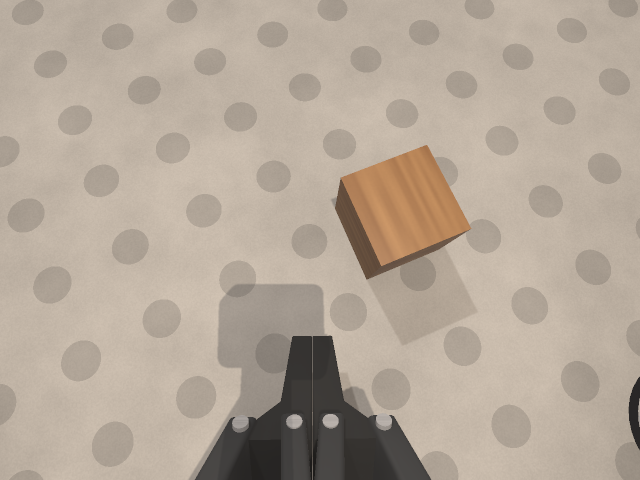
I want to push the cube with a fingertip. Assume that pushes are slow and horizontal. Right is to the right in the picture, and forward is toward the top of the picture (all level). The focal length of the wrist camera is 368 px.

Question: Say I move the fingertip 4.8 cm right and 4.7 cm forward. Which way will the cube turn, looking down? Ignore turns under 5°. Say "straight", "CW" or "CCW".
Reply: CCW

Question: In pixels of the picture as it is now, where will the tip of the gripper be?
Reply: (422, 246)

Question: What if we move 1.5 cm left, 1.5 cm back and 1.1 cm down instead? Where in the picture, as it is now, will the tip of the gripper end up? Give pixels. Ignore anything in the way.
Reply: (276, 393)

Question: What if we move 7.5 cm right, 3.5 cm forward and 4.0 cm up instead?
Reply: (542, 254)
